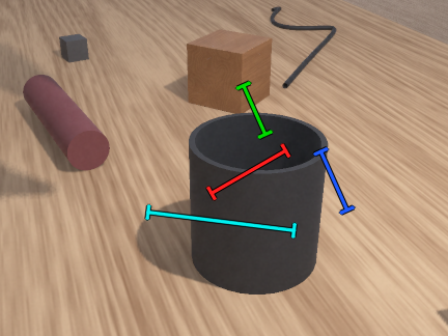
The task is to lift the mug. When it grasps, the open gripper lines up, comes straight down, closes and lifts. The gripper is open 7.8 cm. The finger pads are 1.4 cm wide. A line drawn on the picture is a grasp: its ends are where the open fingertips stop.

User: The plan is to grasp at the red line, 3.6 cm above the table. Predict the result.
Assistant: A finger hits the mug on the way in.
